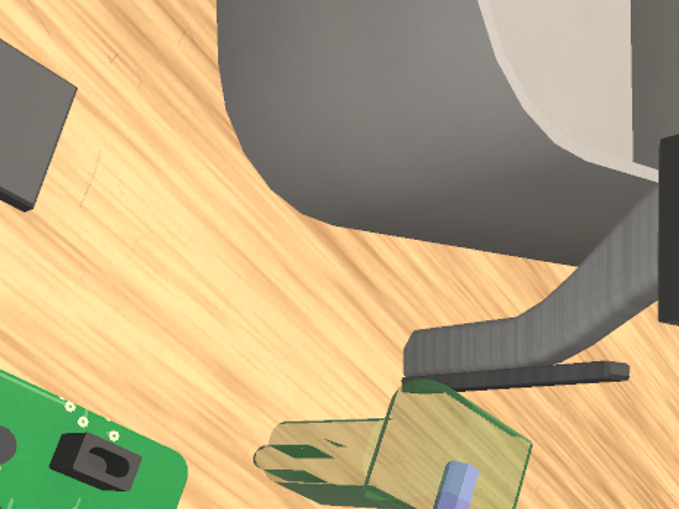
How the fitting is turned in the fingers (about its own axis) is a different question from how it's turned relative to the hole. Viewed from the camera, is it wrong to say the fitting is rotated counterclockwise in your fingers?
Yes

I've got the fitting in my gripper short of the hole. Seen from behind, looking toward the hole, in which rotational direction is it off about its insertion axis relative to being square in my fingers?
Clockwise
